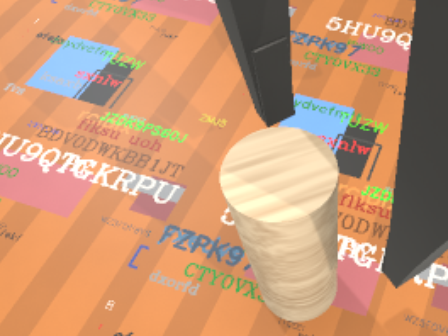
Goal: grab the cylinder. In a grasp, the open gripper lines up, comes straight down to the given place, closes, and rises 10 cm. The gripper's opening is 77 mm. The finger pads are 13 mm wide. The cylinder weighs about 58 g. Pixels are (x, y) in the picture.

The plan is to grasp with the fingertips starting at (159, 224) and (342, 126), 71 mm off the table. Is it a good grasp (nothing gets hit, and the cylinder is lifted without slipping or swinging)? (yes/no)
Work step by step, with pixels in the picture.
Way in: clear.
The fingers overlap it by 20 mm from their tips.
They meet a corner or a slope.
That's too steep for friction to hold.
Answer: no
